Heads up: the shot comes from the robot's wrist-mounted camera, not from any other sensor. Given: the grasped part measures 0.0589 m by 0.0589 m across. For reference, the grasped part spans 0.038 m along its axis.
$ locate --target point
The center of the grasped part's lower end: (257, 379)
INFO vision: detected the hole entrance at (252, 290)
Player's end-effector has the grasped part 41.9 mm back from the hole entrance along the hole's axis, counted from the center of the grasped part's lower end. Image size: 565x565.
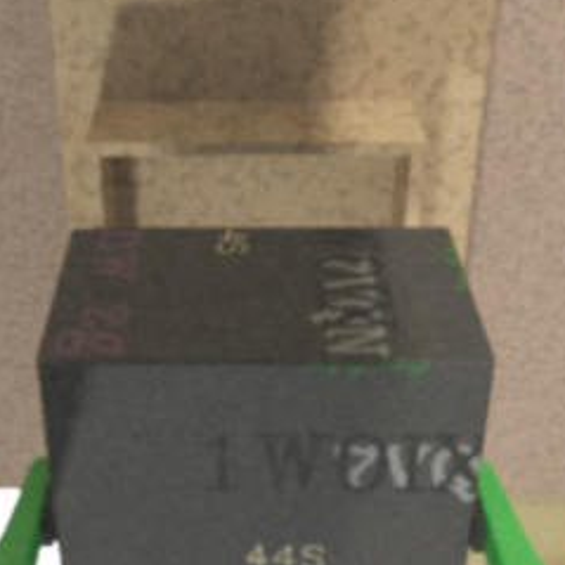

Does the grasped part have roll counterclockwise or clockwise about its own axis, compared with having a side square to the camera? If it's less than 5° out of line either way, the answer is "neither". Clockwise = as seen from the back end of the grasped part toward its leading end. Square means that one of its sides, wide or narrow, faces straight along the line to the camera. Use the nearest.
neither
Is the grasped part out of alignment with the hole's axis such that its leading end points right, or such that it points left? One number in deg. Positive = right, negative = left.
0.0
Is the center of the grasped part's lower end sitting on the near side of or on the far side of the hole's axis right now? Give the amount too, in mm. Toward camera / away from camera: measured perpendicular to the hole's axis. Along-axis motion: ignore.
near side, 7 mm
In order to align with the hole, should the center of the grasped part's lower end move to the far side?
yes
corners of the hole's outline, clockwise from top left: (98, 156), (411, 154), (389, 408), (115, 407)
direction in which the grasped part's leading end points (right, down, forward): [0.04, -0.51, 0.86]
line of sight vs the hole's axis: 30.1°
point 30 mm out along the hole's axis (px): (254, 372)
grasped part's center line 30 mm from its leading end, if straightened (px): (260, 495)
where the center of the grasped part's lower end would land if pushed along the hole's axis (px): (254, 261)
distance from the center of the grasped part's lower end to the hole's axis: 7 mm
